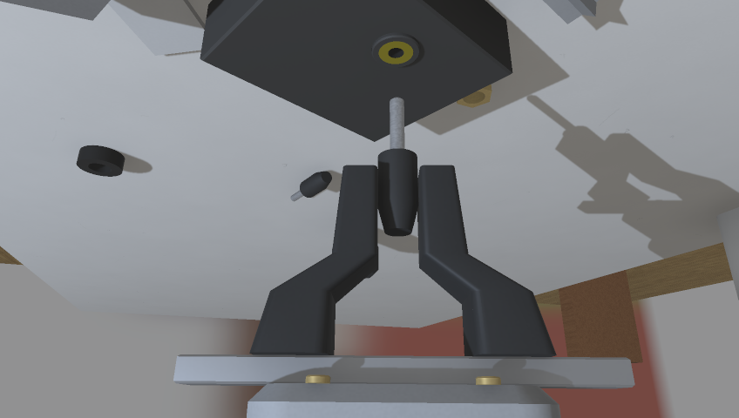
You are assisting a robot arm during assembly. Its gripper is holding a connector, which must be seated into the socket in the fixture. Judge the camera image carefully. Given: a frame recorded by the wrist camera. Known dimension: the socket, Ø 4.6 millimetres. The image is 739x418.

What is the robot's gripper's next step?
It's lined up and straight, so push it straight in.

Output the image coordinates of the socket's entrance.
(395, 53)

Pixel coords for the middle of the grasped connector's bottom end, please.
(396, 99)

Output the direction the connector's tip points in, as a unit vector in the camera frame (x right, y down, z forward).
[0.01, -0.93, 0.36]

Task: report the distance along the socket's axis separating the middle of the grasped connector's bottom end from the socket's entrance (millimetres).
15.9 mm

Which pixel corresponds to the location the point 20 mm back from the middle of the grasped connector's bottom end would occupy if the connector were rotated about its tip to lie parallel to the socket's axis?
(398, 164)

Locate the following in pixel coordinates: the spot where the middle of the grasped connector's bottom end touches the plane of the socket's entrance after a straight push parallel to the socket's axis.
(395, 53)

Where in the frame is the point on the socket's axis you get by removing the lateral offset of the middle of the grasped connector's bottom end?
(396, 99)
